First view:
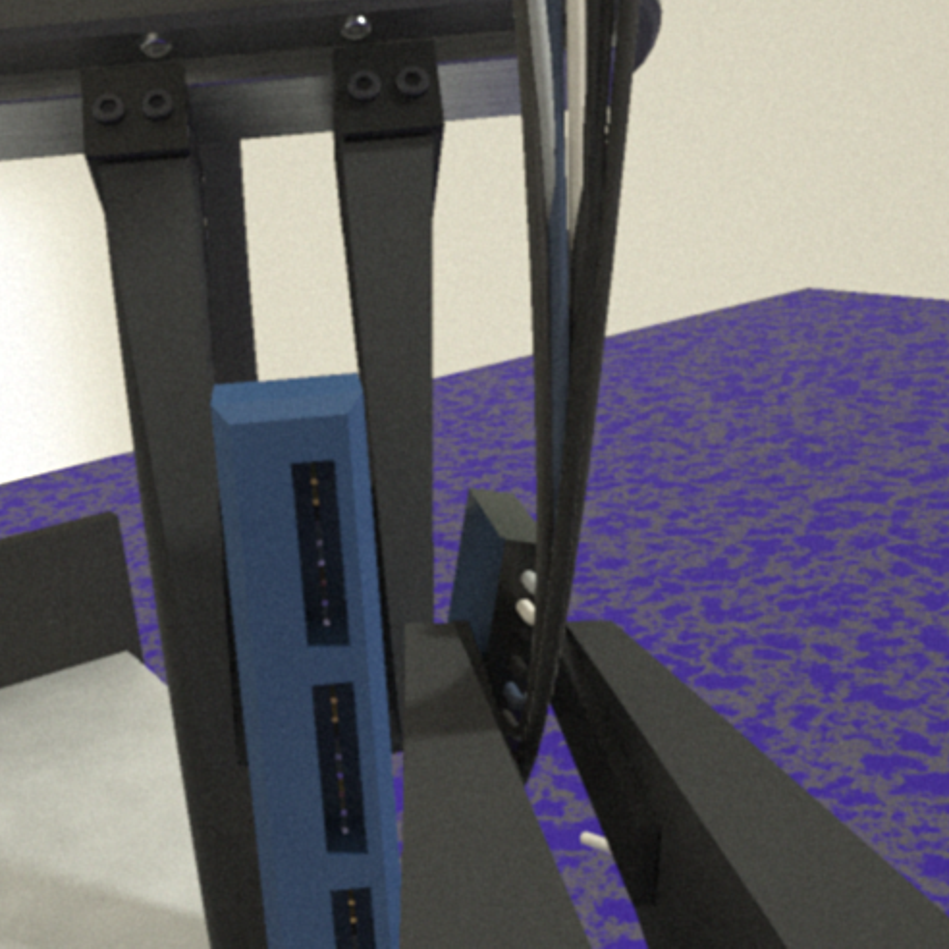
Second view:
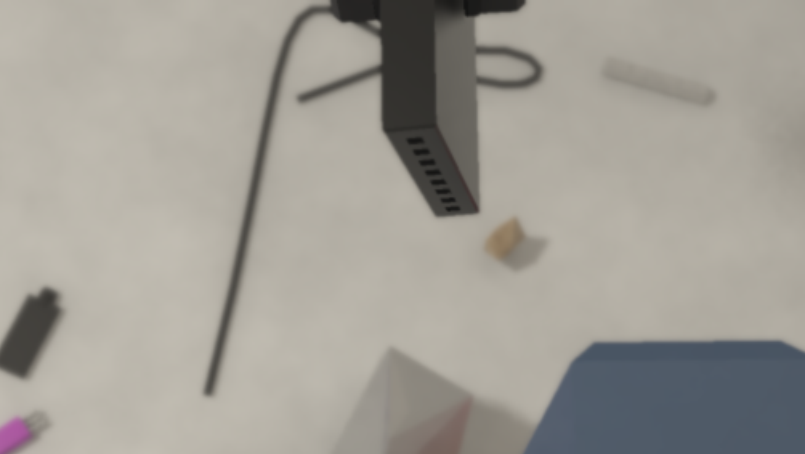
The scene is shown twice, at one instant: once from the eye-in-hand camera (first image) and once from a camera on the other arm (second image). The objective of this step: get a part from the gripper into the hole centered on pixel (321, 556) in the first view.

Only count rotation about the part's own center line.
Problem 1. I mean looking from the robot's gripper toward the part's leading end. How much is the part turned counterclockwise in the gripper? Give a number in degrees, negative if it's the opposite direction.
-8.3

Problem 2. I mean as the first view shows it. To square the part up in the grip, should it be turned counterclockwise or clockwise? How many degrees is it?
8.3° counterclockwise

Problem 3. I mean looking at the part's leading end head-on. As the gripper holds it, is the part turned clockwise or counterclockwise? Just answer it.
counterclockwise

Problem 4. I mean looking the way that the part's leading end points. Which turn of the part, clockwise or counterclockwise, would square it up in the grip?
counterclockwise
